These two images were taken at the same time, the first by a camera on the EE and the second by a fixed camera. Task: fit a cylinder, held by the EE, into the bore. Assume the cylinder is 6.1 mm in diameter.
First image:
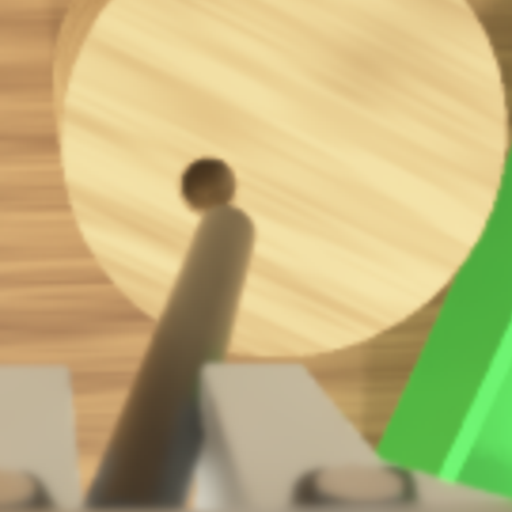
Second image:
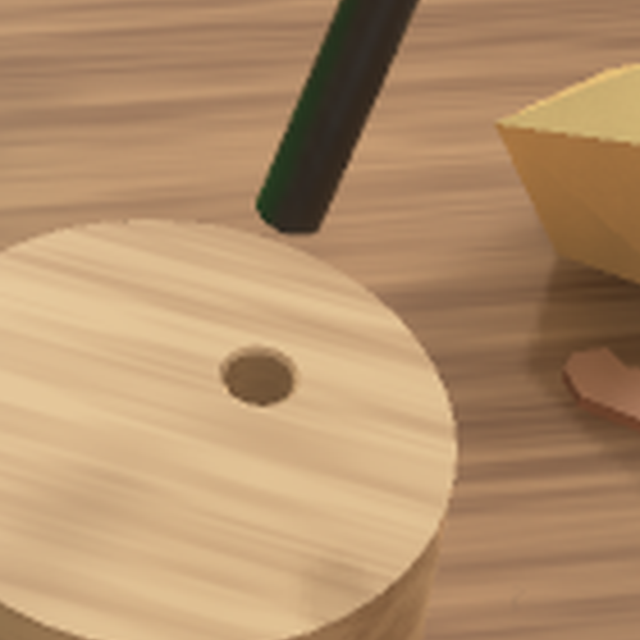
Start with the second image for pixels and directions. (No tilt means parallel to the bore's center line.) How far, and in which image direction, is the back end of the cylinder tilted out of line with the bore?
11° to the right
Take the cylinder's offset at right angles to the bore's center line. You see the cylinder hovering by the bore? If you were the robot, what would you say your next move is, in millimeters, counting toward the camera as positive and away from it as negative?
+0.8 mm
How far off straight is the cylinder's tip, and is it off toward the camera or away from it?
4°, toward the camera
